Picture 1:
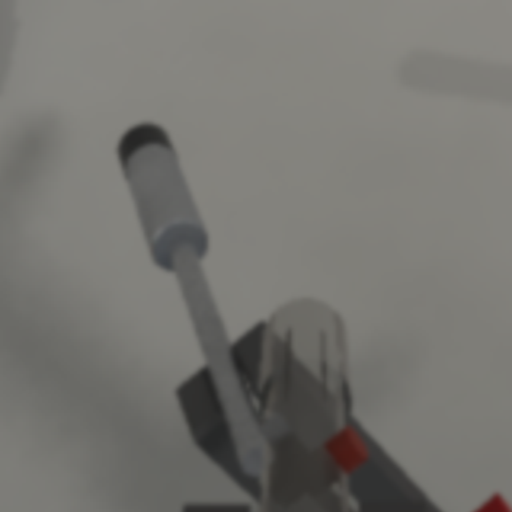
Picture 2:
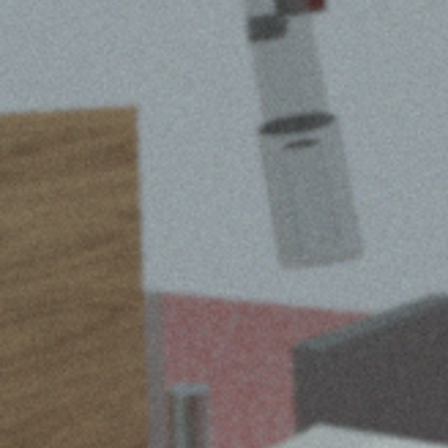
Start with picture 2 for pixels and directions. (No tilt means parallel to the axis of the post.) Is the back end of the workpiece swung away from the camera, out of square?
Yes
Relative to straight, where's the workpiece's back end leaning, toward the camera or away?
It's leaning away from the camera.
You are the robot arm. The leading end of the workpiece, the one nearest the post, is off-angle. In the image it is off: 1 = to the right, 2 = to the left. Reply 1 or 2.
1
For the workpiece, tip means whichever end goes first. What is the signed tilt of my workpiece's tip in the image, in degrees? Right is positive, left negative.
7°
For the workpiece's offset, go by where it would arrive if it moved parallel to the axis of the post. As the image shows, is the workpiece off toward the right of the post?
Yes
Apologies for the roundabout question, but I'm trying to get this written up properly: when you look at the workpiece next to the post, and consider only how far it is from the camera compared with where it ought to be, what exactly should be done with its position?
Move it closer to the camera
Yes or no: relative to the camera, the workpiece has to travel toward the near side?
Yes
